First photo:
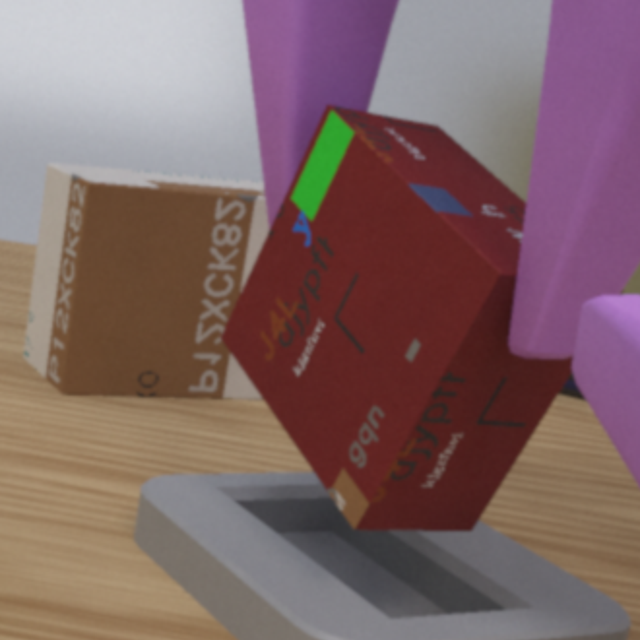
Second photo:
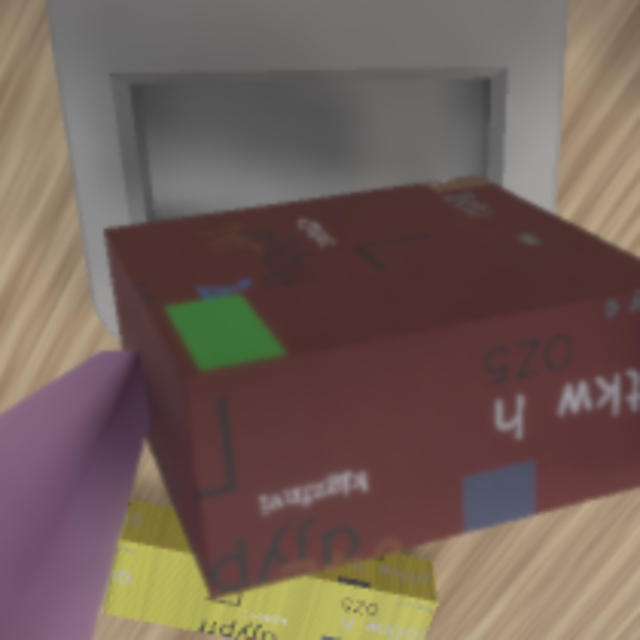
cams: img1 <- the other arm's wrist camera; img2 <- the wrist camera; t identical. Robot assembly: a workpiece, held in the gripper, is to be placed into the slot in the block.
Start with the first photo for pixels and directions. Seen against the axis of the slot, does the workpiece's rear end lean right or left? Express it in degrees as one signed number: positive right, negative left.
15
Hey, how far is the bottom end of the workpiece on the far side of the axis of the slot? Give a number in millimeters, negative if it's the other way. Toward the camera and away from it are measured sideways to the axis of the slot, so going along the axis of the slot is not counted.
-5
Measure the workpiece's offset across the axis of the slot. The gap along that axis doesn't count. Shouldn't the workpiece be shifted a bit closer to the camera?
No
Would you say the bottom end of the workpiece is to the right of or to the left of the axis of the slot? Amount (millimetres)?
7 mm left
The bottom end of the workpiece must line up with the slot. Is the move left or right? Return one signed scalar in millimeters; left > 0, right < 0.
-7
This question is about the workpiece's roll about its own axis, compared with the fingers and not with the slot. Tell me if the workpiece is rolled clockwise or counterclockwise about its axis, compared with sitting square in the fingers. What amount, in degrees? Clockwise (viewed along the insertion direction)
1° counterclockwise
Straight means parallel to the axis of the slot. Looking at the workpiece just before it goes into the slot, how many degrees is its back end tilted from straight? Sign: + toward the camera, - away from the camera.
+14°
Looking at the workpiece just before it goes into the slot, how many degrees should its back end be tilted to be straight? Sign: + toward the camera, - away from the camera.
-14°
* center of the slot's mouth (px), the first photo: [362, 542]
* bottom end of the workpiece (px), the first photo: [337, 430]
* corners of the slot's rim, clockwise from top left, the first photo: [229, 490], [338, 487], [517, 603], [393, 612]
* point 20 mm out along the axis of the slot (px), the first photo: [384, 429]
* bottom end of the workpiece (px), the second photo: [306, 284]
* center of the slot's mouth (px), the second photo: [314, 169]
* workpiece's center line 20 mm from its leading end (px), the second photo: [361, 340]
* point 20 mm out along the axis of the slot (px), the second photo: [308, 219]
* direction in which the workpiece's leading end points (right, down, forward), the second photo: [-0.37, -0.37, 0.85]
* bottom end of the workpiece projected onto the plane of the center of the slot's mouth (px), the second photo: [312, 229]
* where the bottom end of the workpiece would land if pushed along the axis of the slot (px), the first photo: [316, 543]
